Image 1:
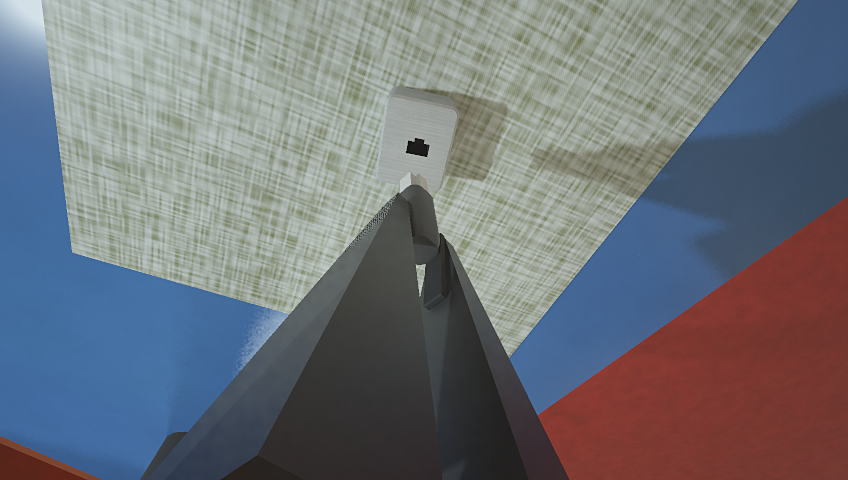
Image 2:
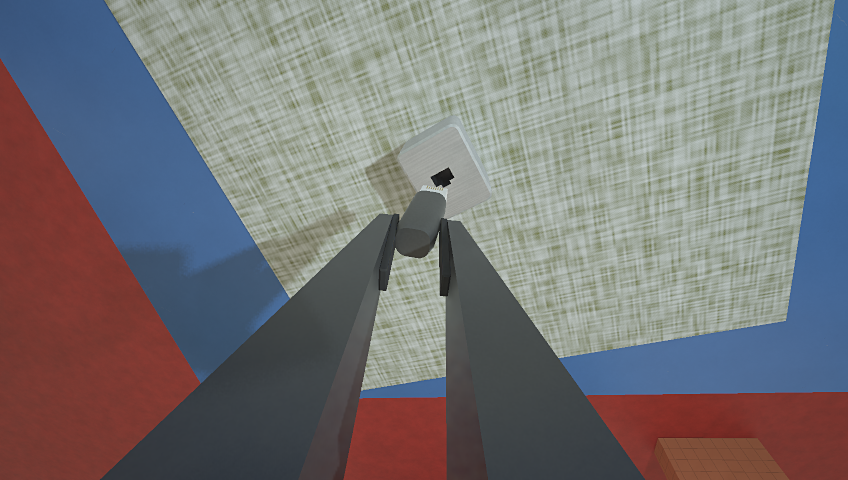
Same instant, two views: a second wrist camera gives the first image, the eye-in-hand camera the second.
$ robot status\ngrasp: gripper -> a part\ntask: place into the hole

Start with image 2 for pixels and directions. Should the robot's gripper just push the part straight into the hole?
No. Tilt the part's back end 5° to the right, pivoting on its tip. Roll it 35° anticlockwise, as seen from its back end. Shift the part 2.6 mm to the right and 4.3 mm further from the camera. Then push it straight in.
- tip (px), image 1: [413, 184]
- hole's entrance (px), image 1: [417, 148]
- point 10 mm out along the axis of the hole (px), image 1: [417, 154]
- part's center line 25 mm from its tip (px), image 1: [416, 212]
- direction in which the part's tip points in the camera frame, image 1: [-0.06, -0.58, 0.81]
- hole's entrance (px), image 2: [442, 177]
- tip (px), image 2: [434, 193]
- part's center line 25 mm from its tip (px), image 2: [425, 214]
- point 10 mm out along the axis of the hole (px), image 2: [441, 183]
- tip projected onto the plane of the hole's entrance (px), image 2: [438, 169]
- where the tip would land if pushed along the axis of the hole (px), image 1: [415, 157]
